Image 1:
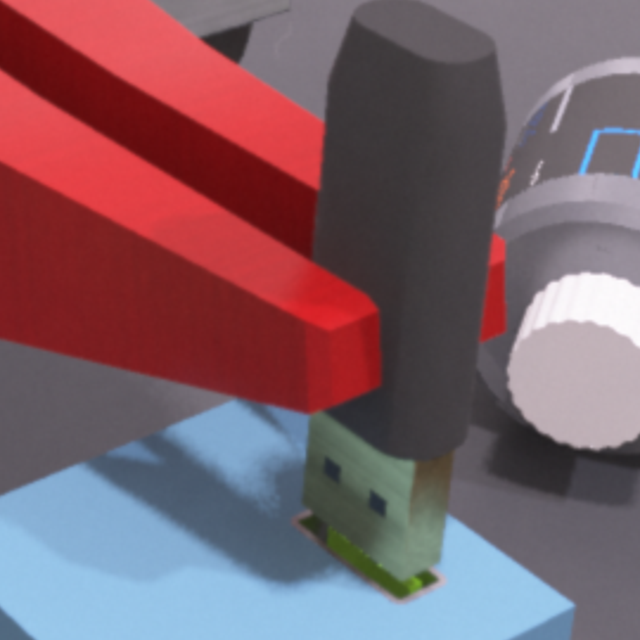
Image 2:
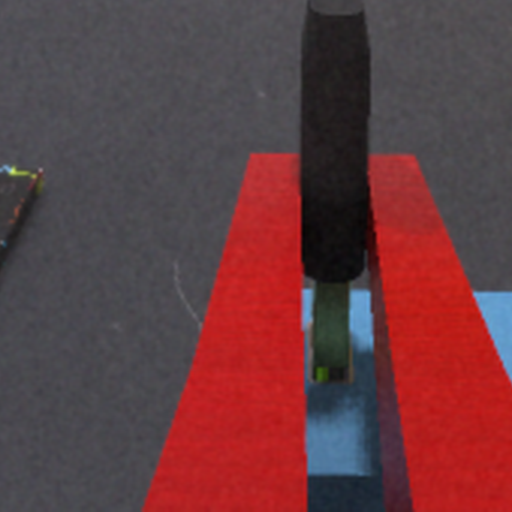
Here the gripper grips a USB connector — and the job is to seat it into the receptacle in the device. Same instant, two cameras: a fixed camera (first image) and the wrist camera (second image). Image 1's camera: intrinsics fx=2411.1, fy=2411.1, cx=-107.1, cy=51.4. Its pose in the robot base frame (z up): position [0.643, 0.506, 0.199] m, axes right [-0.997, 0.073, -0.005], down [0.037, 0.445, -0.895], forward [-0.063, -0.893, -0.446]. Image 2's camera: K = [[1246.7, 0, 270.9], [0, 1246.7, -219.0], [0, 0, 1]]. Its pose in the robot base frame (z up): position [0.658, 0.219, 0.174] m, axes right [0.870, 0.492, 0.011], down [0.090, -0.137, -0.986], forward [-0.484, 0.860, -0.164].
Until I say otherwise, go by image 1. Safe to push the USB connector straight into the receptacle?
Yes. It's lined up and straight, so push it straight in.
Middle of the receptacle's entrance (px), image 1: [367, 550]
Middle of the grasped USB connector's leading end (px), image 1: [369, 534]
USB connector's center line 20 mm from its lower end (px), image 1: [391, 327]
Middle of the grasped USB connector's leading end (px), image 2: [329, 339]
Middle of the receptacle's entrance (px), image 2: [329, 351]
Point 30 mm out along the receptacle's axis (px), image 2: [333, 133]
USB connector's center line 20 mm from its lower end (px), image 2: [332, 195]
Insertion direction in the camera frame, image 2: [-0.01, 0.99, 0.16]
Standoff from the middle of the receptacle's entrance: 1.6 mm
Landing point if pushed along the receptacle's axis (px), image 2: [328, 351]
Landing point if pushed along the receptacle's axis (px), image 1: [367, 550]

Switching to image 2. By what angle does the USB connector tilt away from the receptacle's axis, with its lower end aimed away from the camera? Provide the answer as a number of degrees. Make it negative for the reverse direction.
0
